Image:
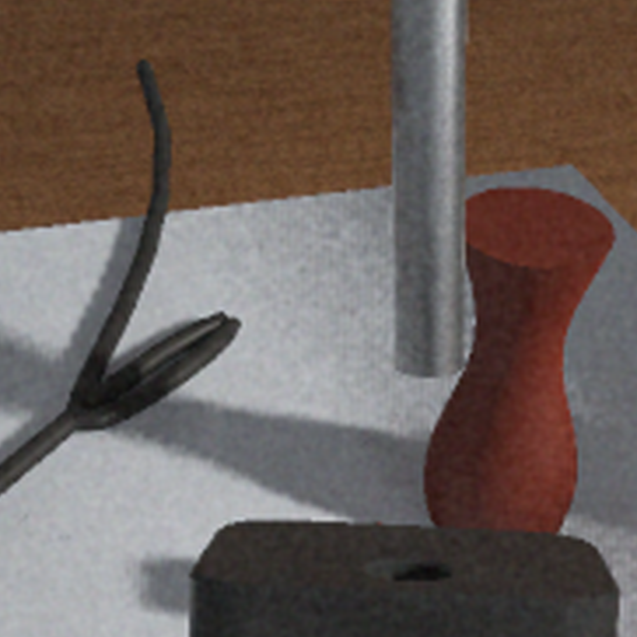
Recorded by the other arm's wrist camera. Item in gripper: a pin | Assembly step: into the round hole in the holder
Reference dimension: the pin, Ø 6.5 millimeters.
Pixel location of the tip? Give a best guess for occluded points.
(429, 366)

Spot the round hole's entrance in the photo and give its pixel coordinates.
(408, 569)

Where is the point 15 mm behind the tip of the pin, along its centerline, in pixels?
(428, 205)

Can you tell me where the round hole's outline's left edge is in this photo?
(366, 567)

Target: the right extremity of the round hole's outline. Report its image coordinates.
(450, 571)

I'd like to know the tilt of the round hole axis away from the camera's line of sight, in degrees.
75°

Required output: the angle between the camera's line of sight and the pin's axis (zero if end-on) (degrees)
72°

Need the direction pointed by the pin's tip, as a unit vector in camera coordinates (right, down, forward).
[-0.02, 0.91, 0.42]

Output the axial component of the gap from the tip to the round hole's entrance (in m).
0.0200 m

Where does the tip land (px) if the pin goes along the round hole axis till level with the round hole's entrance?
(419, 571)

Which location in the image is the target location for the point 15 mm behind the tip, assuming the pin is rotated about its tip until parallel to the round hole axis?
(437, 203)

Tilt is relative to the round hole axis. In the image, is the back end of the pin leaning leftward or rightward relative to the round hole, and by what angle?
Leftward, 3°

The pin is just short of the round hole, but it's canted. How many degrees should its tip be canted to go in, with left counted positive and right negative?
+3°

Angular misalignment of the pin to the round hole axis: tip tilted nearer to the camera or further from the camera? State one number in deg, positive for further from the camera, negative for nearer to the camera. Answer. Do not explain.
12

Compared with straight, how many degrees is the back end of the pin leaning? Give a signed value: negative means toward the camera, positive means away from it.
-12°
